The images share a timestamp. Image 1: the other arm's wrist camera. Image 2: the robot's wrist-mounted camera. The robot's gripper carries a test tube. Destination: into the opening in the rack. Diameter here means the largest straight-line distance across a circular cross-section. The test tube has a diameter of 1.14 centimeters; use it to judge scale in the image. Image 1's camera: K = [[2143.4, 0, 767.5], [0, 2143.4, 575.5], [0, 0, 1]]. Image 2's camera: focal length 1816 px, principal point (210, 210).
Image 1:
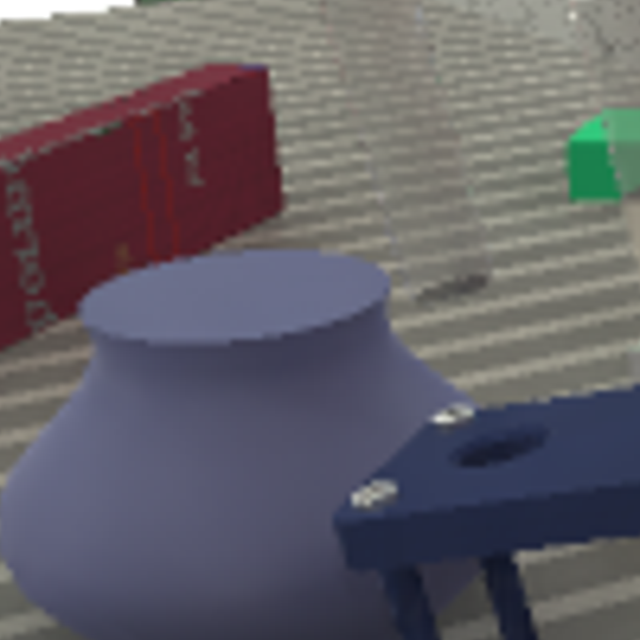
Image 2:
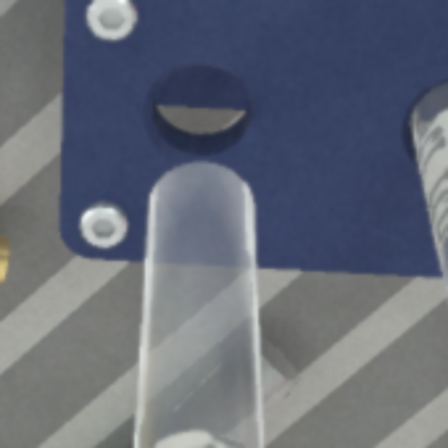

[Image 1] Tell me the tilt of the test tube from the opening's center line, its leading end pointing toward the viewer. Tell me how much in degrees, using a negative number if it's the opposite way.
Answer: 0
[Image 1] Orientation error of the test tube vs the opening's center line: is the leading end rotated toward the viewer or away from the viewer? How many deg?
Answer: 0 degrees
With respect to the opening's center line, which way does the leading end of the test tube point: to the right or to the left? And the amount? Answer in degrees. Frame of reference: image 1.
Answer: 0 degrees
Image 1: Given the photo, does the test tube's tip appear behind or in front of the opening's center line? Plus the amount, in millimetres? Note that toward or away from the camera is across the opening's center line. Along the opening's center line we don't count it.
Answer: 0.0 mm
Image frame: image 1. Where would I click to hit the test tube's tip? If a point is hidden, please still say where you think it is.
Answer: (453, 289)
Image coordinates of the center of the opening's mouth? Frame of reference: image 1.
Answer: (499, 446)
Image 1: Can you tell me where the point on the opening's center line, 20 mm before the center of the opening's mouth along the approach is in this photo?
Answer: (456, 300)
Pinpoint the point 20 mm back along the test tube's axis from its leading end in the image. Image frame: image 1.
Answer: (407, 133)
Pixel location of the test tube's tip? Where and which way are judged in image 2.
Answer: (201, 203)
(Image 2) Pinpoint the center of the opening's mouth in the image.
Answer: (202, 115)
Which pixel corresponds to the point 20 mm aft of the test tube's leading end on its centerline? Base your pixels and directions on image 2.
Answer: (200, 303)
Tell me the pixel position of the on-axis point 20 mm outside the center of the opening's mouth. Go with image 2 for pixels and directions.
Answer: (201, 197)
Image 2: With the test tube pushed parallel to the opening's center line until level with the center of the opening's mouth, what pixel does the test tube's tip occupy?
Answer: (202, 115)
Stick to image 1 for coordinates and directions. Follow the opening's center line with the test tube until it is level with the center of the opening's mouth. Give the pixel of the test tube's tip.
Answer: (499, 446)
